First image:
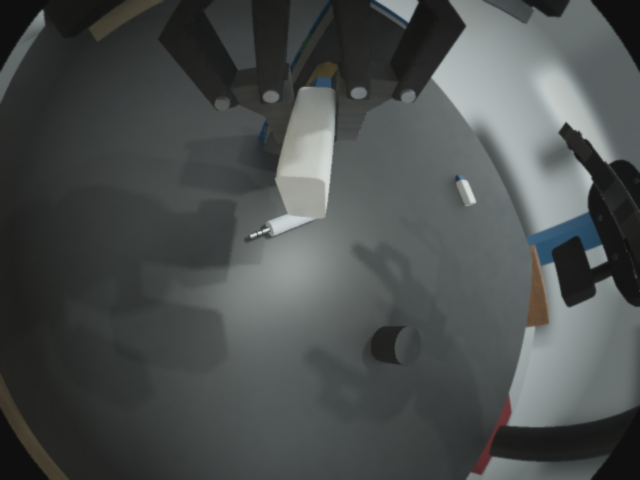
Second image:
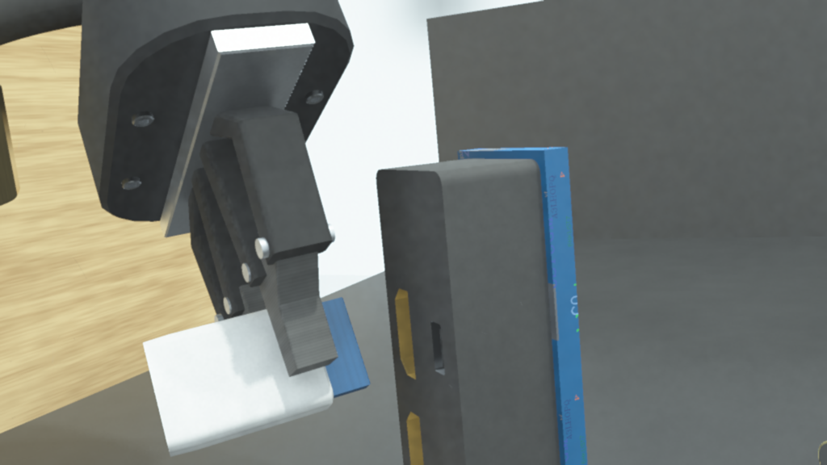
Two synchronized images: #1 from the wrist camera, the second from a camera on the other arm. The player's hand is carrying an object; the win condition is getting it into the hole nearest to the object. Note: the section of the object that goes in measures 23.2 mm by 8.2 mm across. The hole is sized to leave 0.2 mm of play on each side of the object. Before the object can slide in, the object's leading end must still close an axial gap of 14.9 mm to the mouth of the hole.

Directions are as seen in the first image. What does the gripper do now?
Tilt the object's tail end 6° to the right and 3° toward the viewer, pivoting on its tip. Roll it 28° clockwise, as seen from its tail end. Move the object 1 mm to the left. Then guide it straight in.
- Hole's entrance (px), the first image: [318, 81]
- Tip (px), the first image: [320, 98]
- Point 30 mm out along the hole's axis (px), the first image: [317, 120]
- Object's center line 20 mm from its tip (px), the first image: [314, 131]
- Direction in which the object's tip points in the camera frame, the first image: [0.11, -0.95, 0.29]
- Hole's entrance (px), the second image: [404, 332]
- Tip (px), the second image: [353, 343]
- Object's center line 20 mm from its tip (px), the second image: [277, 365]
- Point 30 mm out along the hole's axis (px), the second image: [295, 356]
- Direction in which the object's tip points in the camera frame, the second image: [0.91, -0.22, 0.34]
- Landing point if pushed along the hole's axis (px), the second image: [406, 332]
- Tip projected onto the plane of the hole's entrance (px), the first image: [320, 81]
